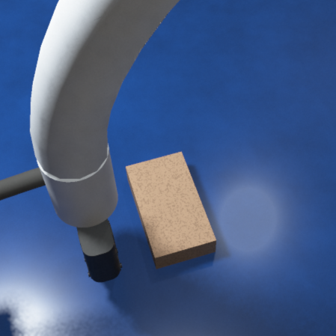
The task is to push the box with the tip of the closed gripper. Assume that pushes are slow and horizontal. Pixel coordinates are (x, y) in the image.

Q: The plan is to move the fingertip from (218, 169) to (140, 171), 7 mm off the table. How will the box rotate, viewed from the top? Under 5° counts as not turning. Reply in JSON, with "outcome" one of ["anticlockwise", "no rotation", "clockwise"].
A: {"outcome": "anticlockwise"}
